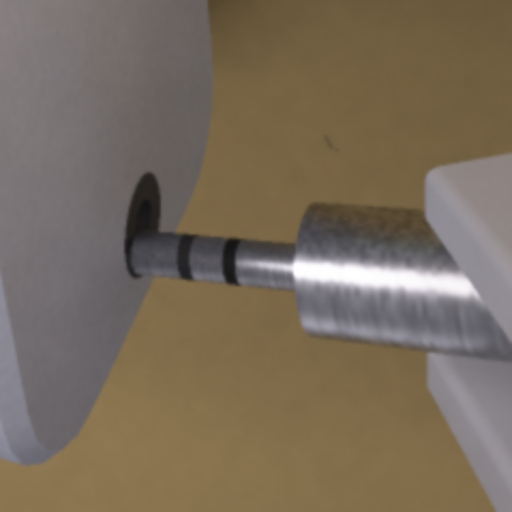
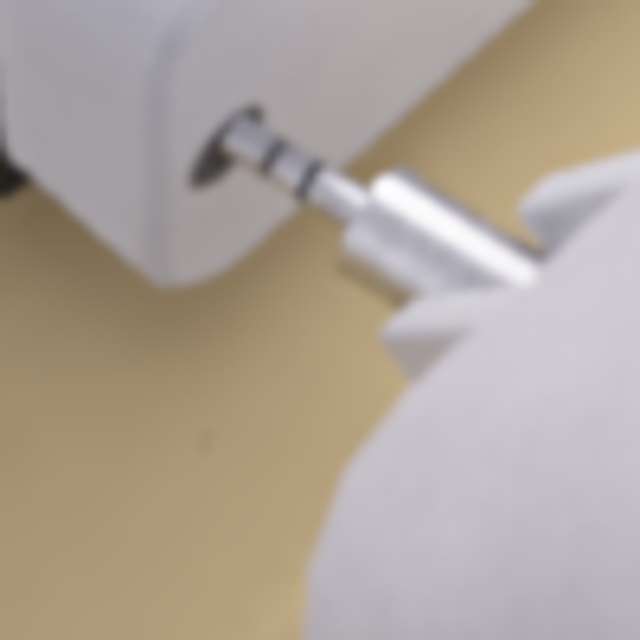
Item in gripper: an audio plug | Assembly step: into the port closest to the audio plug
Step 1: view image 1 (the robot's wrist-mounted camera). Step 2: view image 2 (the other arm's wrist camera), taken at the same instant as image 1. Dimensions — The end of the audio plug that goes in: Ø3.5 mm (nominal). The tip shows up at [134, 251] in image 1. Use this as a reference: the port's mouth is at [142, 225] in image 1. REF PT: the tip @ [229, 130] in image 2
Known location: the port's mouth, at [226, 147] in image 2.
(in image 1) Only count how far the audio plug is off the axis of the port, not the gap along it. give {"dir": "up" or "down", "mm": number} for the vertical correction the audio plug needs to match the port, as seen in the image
{"dir": "up", "mm": 2.2}

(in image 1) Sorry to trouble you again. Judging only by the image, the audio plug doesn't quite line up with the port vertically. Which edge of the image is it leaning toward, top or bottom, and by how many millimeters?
Bottom, 2.2 mm

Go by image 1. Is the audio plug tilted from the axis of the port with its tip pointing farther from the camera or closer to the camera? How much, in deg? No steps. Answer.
6.1° farther

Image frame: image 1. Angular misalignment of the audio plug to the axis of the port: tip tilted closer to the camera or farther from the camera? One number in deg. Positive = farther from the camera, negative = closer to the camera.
+6.1

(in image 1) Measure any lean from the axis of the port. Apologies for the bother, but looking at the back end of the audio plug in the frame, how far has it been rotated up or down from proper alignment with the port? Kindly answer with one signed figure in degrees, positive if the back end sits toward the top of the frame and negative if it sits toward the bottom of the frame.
+5.4°

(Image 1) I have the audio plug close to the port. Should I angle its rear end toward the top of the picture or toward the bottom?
Bottom

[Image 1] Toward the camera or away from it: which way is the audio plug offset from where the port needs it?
Toward

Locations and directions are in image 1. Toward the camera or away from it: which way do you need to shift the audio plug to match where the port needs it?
Away
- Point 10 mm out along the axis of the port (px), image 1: [269, 249]
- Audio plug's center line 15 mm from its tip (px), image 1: [329, 270]
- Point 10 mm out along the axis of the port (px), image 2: [315, 223]
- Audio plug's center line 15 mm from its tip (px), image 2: [383, 227]
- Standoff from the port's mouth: 0.3 mm
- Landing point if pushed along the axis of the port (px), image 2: [226, 127]
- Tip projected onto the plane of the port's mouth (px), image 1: [130, 251]

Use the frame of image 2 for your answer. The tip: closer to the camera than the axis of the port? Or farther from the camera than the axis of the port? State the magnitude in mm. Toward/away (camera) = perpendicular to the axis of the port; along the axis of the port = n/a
2.9 mm closer

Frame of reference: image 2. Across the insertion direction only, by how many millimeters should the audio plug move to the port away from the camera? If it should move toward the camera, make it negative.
+2.9 mm
